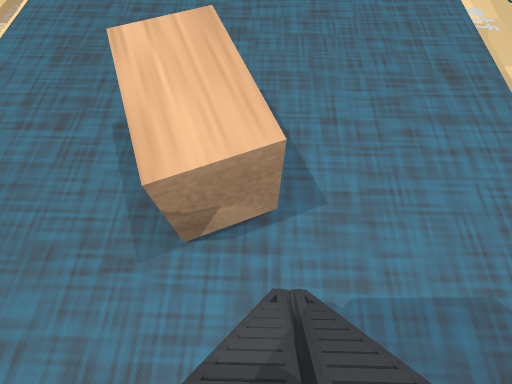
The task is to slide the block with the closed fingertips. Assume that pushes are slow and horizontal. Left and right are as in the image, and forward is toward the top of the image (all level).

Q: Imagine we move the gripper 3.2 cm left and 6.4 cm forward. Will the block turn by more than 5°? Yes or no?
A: No

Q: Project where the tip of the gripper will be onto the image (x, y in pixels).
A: [211, 152]

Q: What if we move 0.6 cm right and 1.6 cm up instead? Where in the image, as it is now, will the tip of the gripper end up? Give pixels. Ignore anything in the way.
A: [314, 294]

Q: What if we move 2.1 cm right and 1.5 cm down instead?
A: [336, 306]

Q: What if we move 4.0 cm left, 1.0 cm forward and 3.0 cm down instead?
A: [193, 286]
